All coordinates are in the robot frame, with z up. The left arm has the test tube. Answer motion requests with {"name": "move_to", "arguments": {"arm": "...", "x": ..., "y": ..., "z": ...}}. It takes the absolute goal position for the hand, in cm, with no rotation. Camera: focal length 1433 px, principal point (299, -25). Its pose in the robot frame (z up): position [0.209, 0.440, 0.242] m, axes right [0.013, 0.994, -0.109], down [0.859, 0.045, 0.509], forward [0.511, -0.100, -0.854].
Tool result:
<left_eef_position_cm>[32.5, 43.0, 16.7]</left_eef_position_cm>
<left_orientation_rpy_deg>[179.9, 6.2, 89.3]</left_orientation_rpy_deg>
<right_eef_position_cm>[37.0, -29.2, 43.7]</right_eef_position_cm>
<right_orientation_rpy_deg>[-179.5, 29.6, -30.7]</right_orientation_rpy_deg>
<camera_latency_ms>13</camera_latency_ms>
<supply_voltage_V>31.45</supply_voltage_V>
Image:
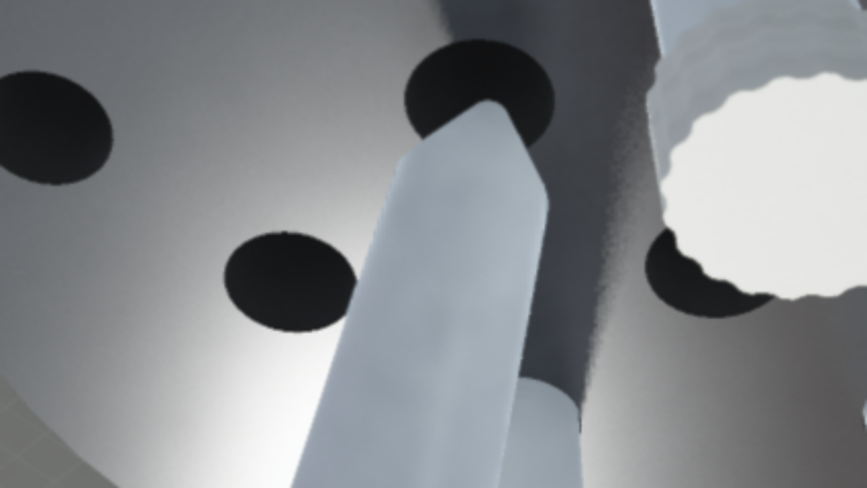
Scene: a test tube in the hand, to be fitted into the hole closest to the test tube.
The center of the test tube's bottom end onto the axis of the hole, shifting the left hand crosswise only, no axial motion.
{"name": "move_to", "arguments": {"arm": "left", "x": 32.4, "y": 42.8, "z": 16.7}}
